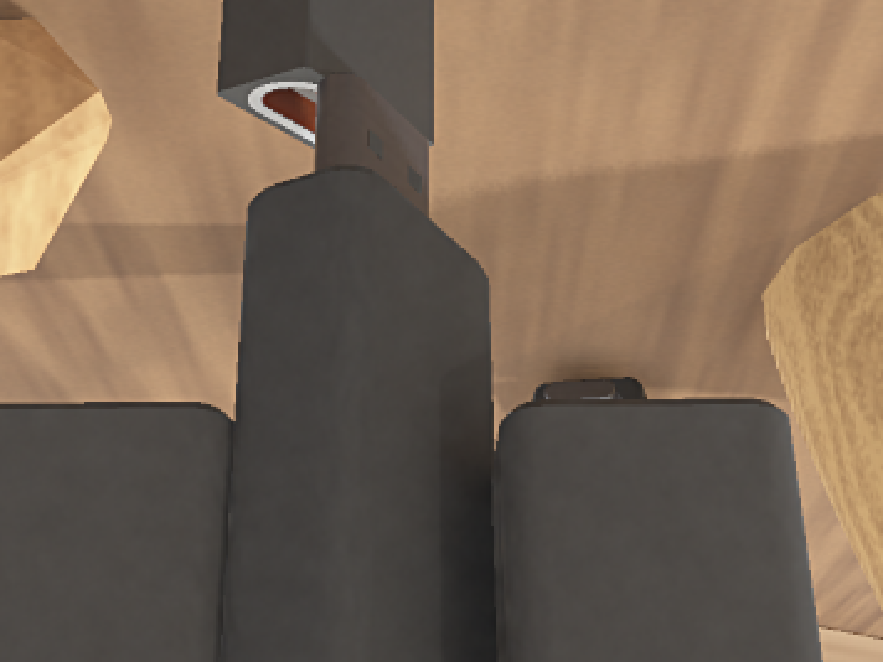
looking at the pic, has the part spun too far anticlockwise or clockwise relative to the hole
clockwise
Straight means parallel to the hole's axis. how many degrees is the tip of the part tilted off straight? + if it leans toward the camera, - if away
-10°
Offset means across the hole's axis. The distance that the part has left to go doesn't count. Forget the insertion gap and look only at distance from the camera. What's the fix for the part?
Move it away from the camera.
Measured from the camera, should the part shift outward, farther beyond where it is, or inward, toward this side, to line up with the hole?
Outward
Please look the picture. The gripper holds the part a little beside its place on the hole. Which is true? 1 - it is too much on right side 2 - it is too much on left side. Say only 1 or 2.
1
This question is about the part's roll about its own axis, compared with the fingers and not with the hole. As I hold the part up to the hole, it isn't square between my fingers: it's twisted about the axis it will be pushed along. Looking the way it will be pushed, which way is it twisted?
Counterclockwise
